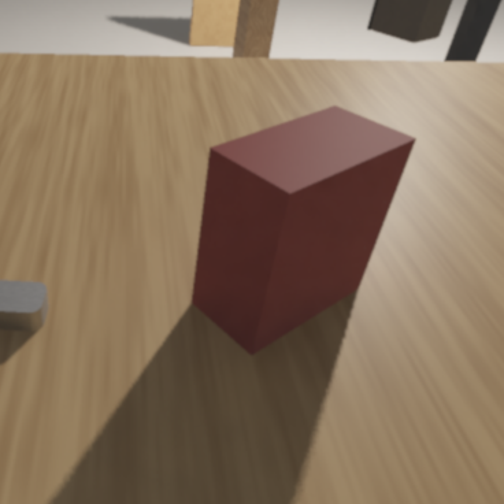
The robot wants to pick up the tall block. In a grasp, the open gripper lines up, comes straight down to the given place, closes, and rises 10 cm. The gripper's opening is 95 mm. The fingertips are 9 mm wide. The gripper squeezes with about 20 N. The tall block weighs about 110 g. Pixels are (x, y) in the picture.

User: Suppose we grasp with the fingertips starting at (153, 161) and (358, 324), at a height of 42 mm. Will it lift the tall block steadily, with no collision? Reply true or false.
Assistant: true
